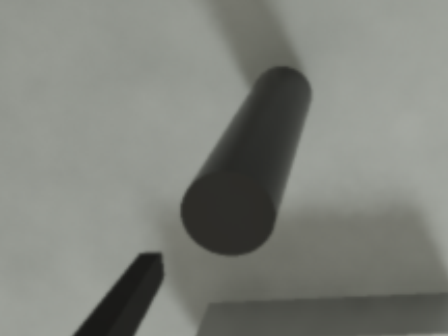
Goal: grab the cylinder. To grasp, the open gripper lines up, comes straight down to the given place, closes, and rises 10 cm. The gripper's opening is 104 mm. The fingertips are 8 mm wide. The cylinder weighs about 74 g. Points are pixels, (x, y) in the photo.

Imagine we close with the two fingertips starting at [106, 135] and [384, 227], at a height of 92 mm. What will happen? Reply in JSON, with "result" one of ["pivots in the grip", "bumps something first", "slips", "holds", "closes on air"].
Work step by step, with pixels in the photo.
Way in: clear.
The fingers overlap it by 23 mm from their tips.
Width at the pads: 30 mm
Once gripped, the pads press on it head-on.
Weight: about 74 g
Center of mass: [262, 140], 0 mm horizontally from the middle of where it's gripped
The pads can hold that.
Answer: {"result": "holds"}
